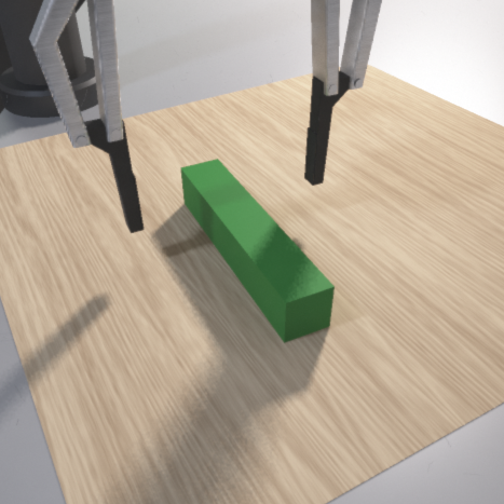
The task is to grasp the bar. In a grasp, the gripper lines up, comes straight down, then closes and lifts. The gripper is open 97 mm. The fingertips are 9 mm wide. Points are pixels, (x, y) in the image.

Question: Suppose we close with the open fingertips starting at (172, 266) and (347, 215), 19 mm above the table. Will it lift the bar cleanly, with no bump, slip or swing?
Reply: Yes.
